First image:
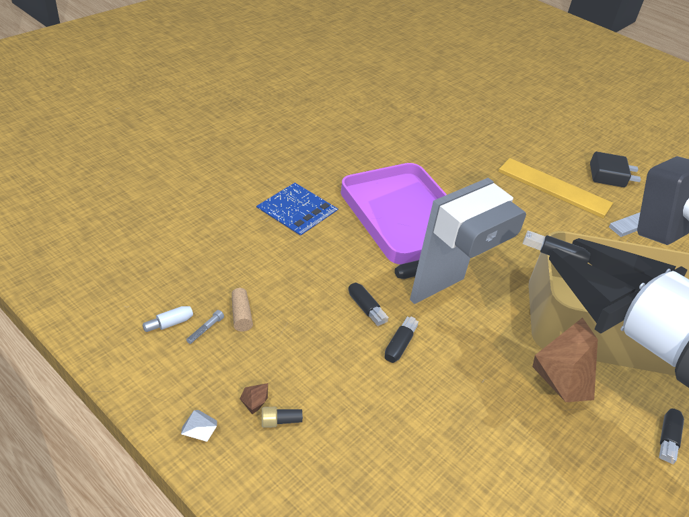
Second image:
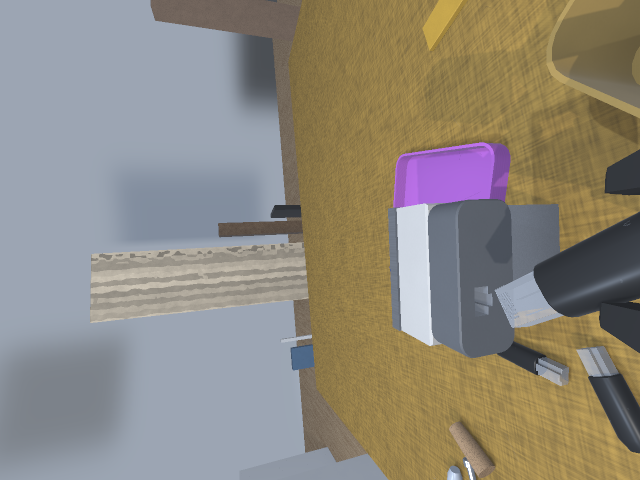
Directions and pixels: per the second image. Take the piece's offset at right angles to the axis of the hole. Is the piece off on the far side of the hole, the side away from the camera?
No
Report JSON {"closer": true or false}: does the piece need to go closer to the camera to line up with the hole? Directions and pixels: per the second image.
{"closer": false}
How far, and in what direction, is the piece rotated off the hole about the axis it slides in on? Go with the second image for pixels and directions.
5 degrees clockwise
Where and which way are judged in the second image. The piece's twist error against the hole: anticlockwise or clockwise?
The twist error is clockwise.
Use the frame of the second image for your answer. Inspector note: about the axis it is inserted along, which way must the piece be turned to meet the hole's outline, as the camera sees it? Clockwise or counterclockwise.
counterclockwise
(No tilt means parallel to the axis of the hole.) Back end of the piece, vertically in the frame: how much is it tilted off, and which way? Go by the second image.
31°, up
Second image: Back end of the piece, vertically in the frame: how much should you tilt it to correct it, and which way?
31°, down
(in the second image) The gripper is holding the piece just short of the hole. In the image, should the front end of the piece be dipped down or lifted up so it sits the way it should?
up
